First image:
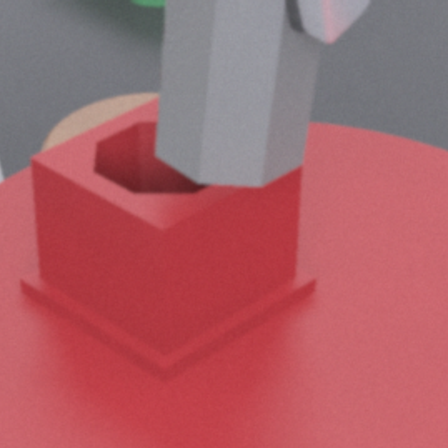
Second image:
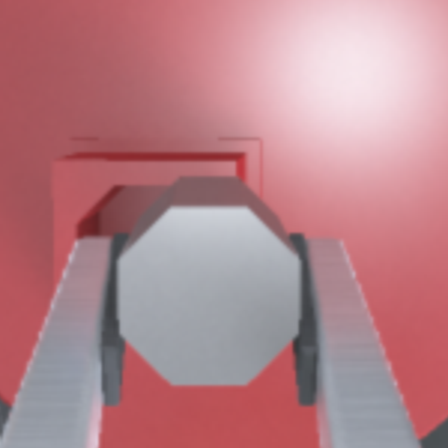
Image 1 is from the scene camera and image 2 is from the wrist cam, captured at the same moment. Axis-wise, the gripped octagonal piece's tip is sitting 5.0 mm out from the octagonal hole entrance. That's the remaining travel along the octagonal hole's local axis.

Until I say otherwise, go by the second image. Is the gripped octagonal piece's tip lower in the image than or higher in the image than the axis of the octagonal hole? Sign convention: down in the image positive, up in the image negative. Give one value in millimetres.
-1.9
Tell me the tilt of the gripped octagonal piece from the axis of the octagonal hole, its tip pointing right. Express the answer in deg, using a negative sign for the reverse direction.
-6
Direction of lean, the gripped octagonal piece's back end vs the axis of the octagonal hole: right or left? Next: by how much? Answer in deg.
Right, 6°
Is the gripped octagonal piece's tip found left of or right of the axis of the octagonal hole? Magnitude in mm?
Right, 9.6 mm
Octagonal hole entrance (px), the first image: [165, 156]
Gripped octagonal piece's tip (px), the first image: [228, 142]
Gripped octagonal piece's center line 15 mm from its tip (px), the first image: [240, 37]
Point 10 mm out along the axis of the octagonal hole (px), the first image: [165, 87]
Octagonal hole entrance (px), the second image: [143, 252]
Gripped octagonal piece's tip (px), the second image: [209, 244]
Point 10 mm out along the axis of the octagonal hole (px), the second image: [132, 262]
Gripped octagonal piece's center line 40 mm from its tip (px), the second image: [209, 290]
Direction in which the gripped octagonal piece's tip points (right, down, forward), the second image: [0.00, -0.01, 1.00]
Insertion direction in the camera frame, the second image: [0.10, -0.01, 0.99]
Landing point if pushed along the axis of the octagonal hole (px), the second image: [212, 240]
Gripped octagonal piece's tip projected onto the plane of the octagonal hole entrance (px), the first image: [228, 177]
